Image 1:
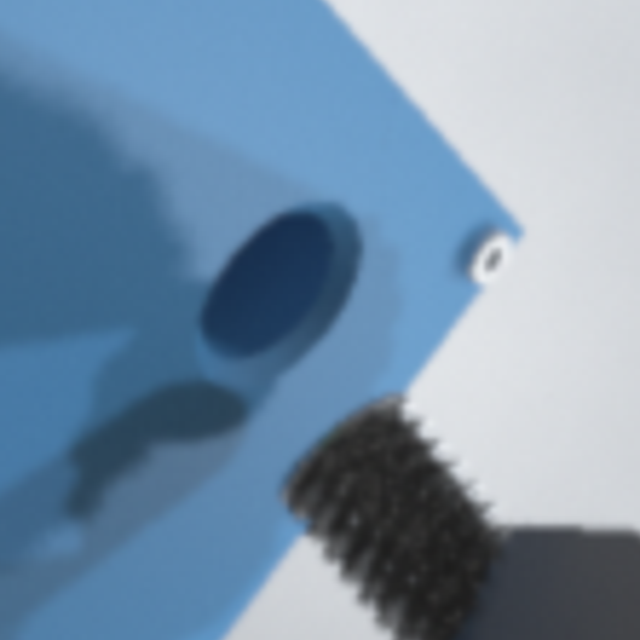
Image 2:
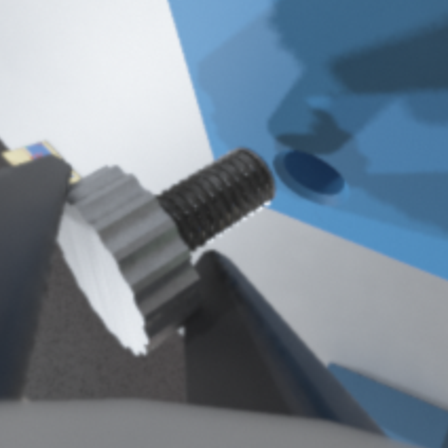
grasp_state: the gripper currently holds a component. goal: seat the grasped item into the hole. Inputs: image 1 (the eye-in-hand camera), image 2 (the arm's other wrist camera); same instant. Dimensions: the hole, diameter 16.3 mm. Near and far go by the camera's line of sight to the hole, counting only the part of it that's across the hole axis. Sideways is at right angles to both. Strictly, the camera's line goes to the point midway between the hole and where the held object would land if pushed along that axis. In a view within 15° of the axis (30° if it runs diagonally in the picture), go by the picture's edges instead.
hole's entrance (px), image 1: [282, 296]
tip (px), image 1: [341, 444]
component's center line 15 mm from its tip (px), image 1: [439, 568]
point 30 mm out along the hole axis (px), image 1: [515, 472]
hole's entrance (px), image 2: [309, 178]
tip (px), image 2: [254, 173]
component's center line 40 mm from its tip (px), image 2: [120, 257]
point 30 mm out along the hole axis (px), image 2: [250, 272]
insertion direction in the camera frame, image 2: [0.59, -0.68, 0.42]
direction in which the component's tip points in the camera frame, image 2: [0.82, -0.42, 0.39]
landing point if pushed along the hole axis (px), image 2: [272, 147]
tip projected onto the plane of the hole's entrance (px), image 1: [277, 392]
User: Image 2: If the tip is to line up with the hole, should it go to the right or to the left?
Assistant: right
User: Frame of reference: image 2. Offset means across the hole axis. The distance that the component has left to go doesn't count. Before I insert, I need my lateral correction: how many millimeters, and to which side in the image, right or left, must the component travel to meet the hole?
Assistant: 11.7 mm, right
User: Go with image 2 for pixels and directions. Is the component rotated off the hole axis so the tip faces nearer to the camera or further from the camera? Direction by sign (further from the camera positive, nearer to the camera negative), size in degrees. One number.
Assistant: 6
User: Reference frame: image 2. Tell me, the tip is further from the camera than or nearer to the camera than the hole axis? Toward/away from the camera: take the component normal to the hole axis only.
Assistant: nearer
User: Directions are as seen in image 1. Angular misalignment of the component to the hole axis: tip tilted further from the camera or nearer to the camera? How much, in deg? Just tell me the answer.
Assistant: nearer, 16°
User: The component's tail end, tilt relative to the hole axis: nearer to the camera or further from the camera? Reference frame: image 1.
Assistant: further
